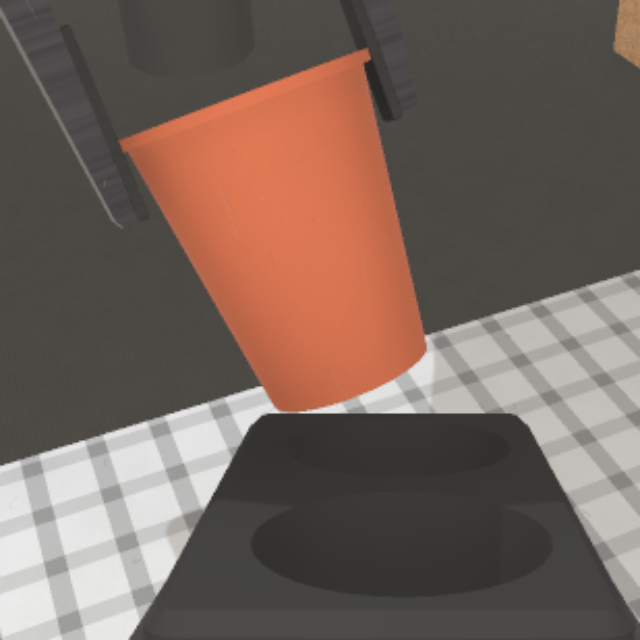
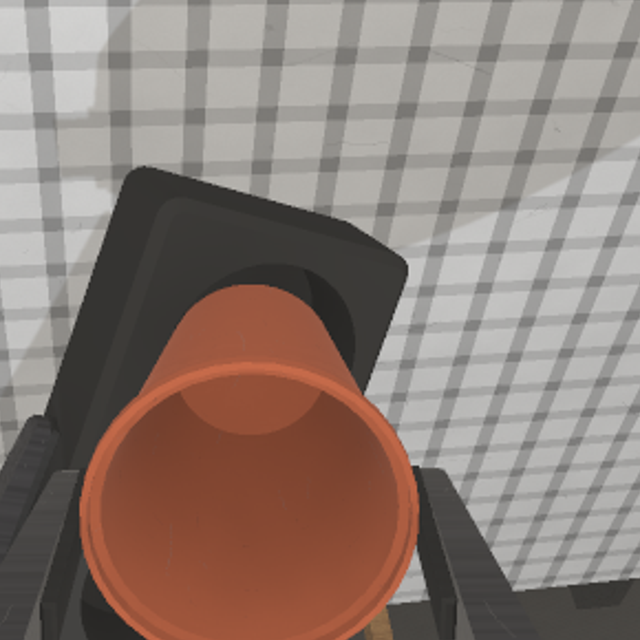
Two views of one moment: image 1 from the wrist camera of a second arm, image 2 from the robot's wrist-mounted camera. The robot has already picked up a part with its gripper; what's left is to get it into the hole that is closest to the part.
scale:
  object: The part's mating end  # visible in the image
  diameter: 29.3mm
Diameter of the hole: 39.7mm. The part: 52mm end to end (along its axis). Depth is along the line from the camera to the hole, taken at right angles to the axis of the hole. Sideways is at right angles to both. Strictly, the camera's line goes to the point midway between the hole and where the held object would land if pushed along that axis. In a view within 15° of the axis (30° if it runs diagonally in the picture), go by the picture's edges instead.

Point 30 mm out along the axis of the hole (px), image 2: (327, 432)
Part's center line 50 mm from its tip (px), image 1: (246, 107)
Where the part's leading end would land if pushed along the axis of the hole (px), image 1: (350, 439)
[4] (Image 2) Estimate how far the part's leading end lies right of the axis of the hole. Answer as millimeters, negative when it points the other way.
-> -1.5
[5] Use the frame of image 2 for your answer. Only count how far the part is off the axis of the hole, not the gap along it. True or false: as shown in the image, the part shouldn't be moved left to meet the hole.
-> True
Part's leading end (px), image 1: (350, 374)
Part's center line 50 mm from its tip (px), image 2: (250, 511)
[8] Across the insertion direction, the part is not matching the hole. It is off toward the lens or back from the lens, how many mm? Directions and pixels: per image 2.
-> Toward the lens, 9.2 mm.
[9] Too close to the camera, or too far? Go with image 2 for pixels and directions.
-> Too close.
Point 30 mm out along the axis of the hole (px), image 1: (398, 275)
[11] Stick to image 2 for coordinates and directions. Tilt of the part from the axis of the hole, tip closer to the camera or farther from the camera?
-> Farther
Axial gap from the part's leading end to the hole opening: 12.0 mm
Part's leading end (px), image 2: (250, 362)
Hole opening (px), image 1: (398, 444)
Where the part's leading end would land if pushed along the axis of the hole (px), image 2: (227, 336)
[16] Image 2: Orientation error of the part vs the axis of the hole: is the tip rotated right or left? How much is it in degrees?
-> Right, 15.5°
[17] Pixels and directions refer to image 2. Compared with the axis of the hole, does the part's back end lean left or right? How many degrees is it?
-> Left, 15.5°
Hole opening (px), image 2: (261, 362)
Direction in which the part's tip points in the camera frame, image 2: [-0.04, -0.23, 0.97]
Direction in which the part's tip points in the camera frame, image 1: [0.34, 0.92, 0.20]
